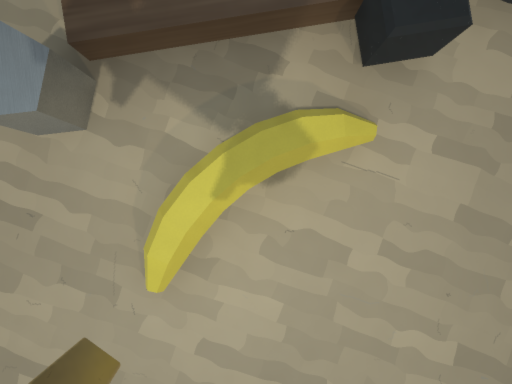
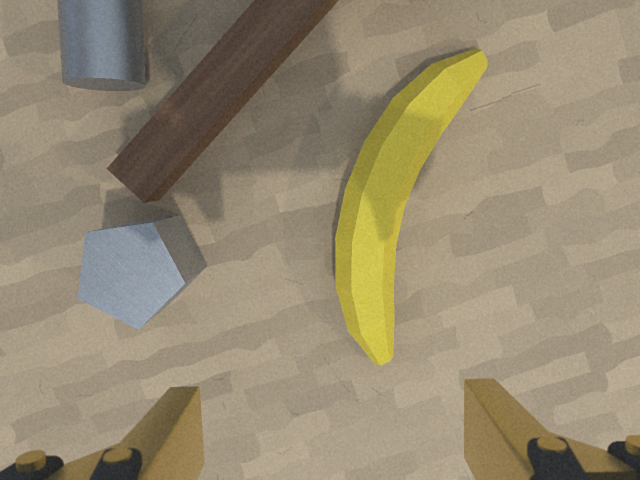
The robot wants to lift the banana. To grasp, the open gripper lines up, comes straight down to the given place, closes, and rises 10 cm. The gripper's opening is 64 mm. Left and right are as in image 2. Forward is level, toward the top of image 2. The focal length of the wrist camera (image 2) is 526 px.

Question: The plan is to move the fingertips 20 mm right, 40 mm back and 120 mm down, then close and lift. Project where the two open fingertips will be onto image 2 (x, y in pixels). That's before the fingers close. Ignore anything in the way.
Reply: (304, 387) and (437, 383)

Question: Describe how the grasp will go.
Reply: The fingers miss it, and close on air.

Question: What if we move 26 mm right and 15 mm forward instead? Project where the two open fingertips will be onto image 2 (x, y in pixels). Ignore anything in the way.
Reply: (307, 366) and (574, 358)

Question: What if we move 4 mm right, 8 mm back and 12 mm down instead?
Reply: (229, 435) and (467, 429)
